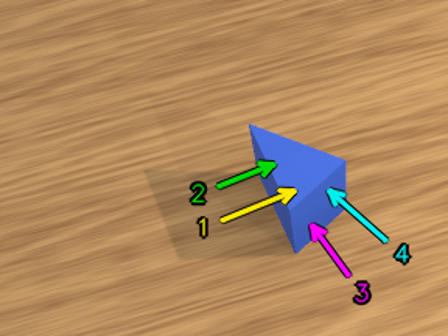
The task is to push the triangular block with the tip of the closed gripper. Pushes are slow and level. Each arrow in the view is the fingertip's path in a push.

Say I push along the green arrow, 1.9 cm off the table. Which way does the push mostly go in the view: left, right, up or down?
right

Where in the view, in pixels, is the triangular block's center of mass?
[297, 188]

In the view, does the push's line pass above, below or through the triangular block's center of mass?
Above it

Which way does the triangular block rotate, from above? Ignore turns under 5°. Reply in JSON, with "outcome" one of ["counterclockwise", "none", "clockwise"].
{"outcome": "clockwise"}
